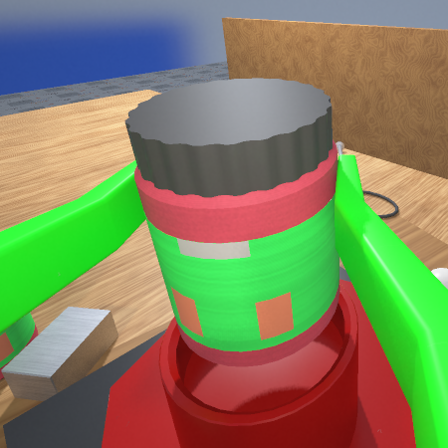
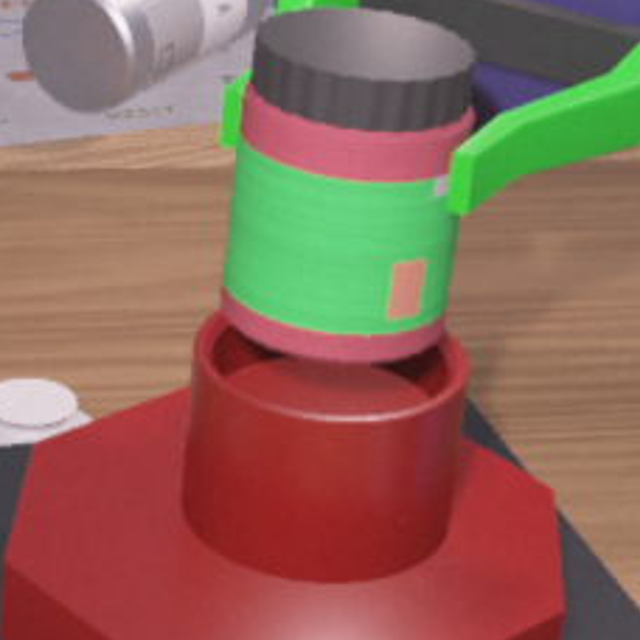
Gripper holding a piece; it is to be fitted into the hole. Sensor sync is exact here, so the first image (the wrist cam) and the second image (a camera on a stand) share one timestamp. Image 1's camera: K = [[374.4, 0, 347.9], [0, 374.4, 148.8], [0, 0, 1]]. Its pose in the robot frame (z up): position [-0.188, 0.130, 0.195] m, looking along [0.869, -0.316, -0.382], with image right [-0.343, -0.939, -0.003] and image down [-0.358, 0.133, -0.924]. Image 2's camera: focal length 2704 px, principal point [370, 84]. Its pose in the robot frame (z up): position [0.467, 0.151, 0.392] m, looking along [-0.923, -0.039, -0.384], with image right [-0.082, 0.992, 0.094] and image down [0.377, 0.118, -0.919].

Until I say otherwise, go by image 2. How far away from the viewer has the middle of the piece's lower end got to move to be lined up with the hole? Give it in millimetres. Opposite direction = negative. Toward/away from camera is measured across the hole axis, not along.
2.3
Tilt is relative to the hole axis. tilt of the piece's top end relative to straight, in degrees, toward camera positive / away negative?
-3.5°
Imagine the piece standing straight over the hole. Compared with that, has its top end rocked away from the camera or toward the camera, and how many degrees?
Away from the camera, 3.5 degrees.
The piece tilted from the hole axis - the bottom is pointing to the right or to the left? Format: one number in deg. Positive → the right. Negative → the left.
-1.4
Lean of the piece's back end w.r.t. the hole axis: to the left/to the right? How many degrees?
right, 1.4°
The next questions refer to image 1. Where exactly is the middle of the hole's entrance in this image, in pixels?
[263, 324]
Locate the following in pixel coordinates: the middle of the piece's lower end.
[262, 296]
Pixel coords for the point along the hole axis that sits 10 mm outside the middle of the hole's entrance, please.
[260, 301]
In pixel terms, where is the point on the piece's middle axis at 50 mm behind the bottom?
[243, 164]
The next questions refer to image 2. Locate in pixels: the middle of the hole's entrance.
[331, 352]
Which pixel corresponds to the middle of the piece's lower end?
[331, 318]
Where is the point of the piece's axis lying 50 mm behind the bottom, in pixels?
[356, 116]
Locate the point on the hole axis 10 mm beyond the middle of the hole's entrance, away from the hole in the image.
[335, 314]
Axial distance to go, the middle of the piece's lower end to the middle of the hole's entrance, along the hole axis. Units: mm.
9.9 mm
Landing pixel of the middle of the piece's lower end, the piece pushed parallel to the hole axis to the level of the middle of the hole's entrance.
[327, 356]
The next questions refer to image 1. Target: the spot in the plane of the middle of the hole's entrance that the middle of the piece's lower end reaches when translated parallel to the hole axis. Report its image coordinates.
[264, 318]
